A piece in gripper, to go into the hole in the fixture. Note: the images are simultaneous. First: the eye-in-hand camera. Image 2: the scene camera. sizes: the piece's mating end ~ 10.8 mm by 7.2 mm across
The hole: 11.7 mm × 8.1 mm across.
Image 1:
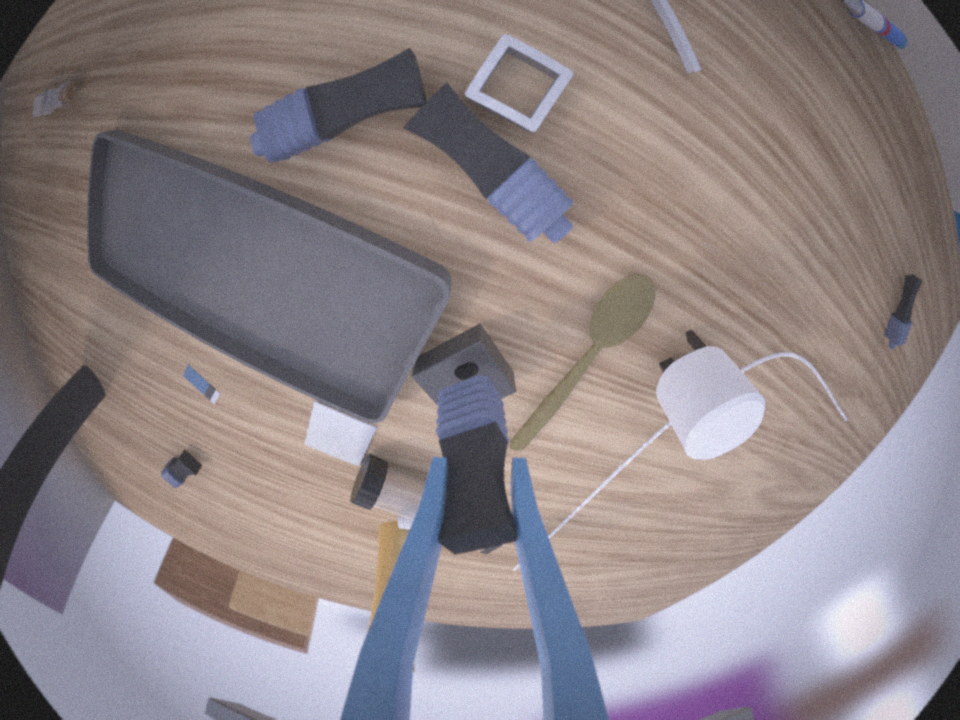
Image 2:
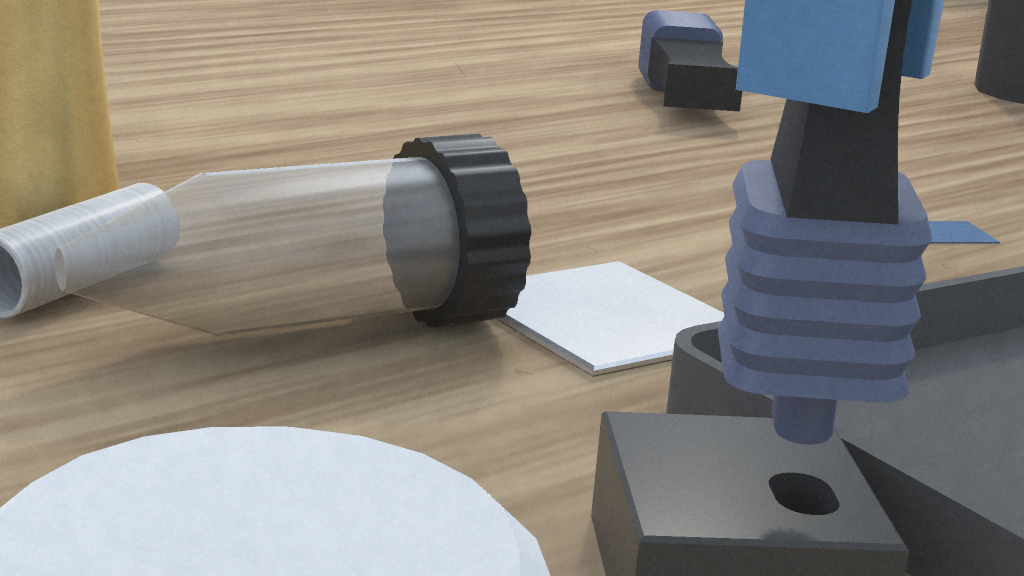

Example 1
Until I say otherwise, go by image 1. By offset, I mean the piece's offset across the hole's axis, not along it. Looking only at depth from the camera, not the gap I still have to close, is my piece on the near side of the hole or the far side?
It's on the far side.
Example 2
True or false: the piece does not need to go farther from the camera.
True
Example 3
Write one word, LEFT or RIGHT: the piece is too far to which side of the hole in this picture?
RIGHT
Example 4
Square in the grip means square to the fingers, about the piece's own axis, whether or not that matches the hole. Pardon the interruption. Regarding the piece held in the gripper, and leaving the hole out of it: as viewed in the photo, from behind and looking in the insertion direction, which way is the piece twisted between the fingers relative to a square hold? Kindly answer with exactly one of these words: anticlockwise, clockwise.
anticlockwise
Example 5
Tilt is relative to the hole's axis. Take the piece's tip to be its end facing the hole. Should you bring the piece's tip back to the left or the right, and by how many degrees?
The right, 3°
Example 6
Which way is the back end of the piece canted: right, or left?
It's canted right.
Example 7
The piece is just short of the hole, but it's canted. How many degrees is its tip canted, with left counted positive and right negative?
+3°
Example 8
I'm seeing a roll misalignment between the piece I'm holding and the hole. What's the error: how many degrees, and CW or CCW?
8° CW
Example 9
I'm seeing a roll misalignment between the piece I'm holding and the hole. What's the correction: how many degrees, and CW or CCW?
8° CCW
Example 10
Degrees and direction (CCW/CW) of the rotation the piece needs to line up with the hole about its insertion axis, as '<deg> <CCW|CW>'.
8 CCW
